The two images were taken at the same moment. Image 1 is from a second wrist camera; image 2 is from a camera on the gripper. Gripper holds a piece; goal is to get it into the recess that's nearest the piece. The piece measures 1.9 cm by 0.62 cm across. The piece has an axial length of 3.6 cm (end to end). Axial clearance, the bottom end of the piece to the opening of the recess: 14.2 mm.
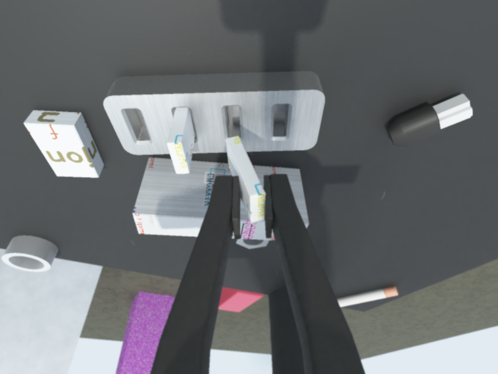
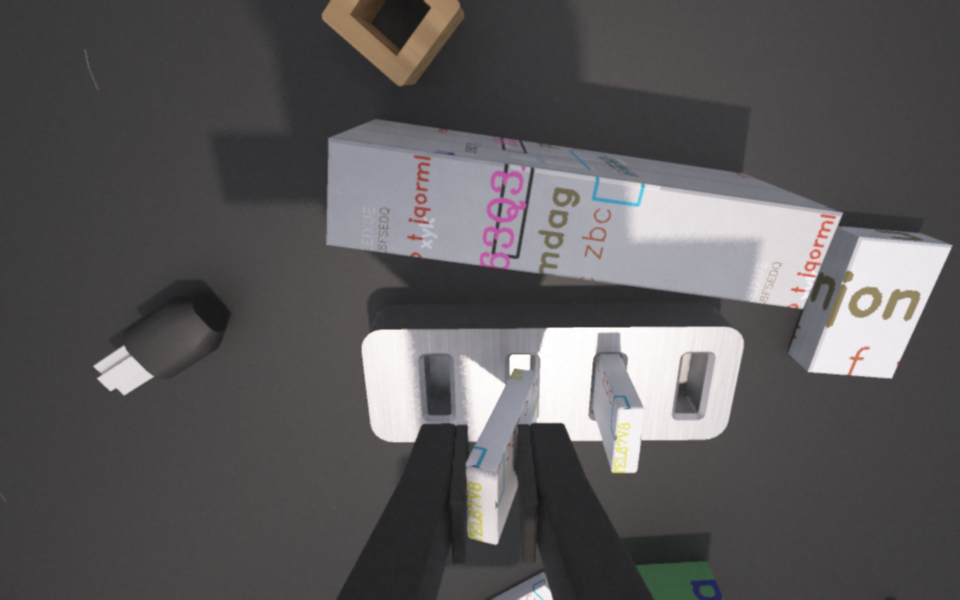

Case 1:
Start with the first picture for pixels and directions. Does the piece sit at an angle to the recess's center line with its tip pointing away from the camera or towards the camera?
away
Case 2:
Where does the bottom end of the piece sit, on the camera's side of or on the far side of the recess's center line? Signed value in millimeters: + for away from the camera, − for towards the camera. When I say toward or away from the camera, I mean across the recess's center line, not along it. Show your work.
The first picture: tip at (233,152), recess at (232,124)
The second picture: tip at (525,401), recess at (522,388)
Let g be the gap along the axis, d the offset away from the first picture's camera, and s the offset to the right in the first picture
s ≈ 0.7 mm
In the first picture it looks 12.9 mm out along the axis: 0.62 g + 0.79 d = 12.9
In the second picture it looks 3.3 mm out along the axis: 0.54 g - 0.82 d - 0.16 s = 3.3
Solving: g = 14.2 mm, d = 5.2 mm
Answer: 5.2
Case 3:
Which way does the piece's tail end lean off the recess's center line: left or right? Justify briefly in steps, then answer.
Tip at (233,152)
30 mm back along its center line: (253,199)
If it were straight, that would be at (232,202)
The difference has a component of 21.2 px right
At about 2.42 px/mm, that's 21.2 / 2.42 = 8.8 mm
Its tail end leans asin(8.8 / 30) = 17° that way, so its tip points left
Answer: right
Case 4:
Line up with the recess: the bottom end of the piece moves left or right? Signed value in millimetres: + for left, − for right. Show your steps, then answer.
Tip at (233,152), recess at (232,124)
Gap along the axis ≈ 14.2 mm
Pushed straight in, it lands at (234,132)
Its miss has a component of 1.3 px right
Scale that way ≈ 1.99 px/mm
Offset = 1.3 / 1.99 = 0.7 mm
Answer: 0.7
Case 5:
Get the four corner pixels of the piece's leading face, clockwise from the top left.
(225,138), (238,135), (240,164), (228,167)
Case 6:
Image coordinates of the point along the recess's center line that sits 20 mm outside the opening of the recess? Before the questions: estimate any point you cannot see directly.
(232,152)
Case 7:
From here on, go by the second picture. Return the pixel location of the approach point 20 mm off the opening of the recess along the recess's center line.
(527,433)
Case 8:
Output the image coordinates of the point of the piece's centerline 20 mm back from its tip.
(503,452)
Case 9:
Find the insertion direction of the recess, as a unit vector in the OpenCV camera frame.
[0.00, -0.40, 0.92]
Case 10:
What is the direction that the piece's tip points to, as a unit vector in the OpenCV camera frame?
[0.29, -0.39, 0.87]
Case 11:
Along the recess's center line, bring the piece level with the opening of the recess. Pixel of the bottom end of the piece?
(522,372)
